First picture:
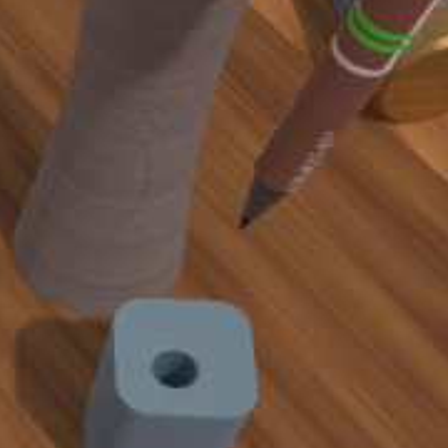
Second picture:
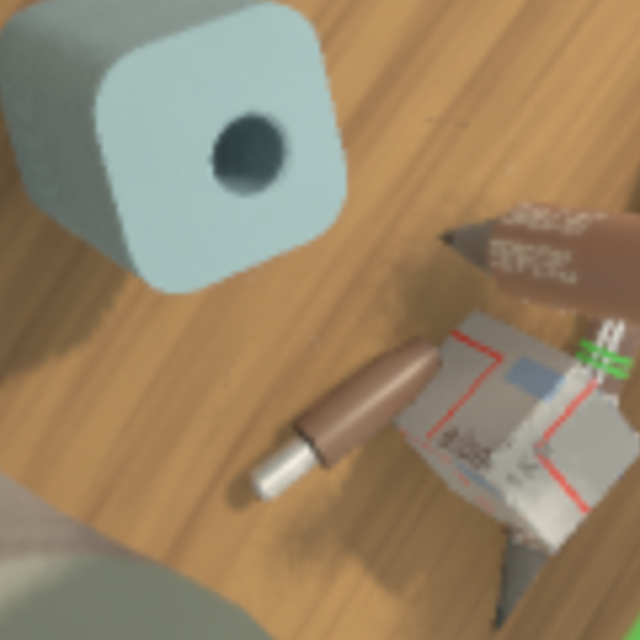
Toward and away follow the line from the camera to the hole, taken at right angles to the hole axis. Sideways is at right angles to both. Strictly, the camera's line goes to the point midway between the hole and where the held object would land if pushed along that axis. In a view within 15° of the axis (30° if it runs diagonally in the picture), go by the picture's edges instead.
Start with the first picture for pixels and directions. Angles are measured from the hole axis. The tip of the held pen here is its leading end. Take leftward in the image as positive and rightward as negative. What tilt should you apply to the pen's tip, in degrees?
-8°
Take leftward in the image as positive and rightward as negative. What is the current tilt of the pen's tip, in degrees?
8°
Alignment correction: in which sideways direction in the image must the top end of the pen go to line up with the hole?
Left
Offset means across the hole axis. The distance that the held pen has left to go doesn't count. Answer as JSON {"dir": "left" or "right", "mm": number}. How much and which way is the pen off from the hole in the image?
{"dir": "right", "mm": 1.0}
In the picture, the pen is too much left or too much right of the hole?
Too much right
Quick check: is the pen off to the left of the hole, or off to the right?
It's off to the right.
